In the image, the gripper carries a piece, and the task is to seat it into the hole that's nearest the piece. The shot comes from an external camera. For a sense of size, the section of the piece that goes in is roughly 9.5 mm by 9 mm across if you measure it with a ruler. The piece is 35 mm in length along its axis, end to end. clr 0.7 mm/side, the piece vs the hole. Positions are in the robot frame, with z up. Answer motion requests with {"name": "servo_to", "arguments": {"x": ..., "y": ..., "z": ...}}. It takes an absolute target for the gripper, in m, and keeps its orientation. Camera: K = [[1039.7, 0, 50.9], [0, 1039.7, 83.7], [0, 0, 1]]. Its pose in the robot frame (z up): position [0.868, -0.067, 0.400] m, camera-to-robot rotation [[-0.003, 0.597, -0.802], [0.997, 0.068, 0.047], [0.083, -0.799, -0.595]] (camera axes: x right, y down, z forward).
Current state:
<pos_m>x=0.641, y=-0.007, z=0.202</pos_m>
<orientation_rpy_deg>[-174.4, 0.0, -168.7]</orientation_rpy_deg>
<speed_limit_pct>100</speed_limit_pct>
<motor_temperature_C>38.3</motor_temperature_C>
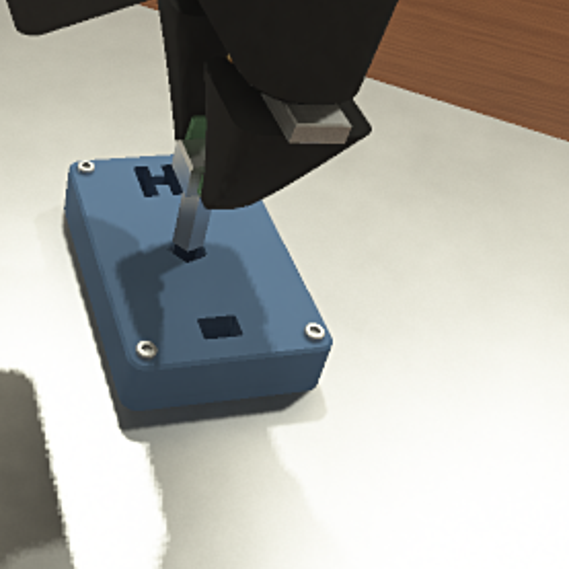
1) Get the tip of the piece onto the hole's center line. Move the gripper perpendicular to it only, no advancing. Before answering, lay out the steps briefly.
Now at x=0.641, y=-0.007, z=0.202
Move by x=0.000, y=0.001, z=0.000
x: 0.641 + 0.000 = 0.641
y: -0.007 + 0.001 = -0.006
z: 0.202 + 0.000 = 0.202
Answer: {"name": "servo_to", "arguments": {"x": 0.641, "y": -0.006, "z": 0.202}}
